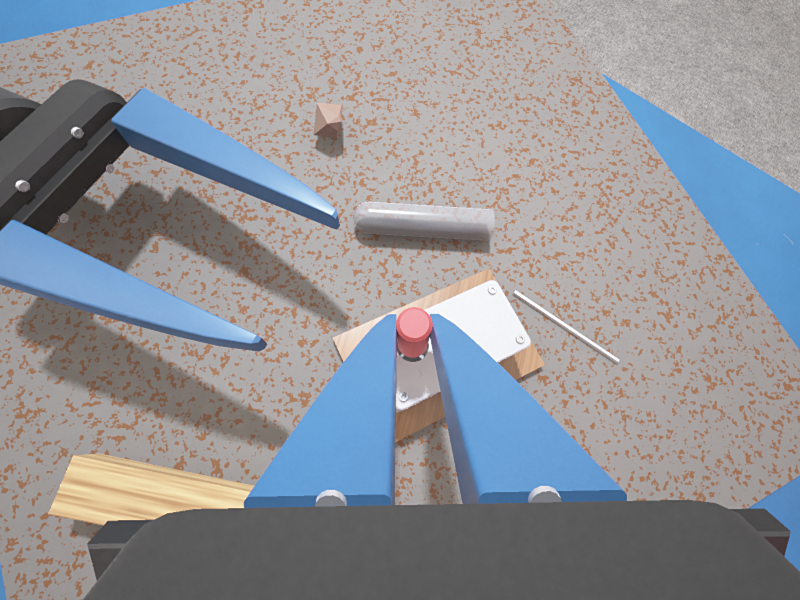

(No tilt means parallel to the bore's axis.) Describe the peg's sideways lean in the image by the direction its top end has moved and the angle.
Left, 5°
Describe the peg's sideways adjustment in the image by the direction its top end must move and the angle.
Right, 5°
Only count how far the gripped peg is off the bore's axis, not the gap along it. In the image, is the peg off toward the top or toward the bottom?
Top
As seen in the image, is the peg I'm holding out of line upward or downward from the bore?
upward
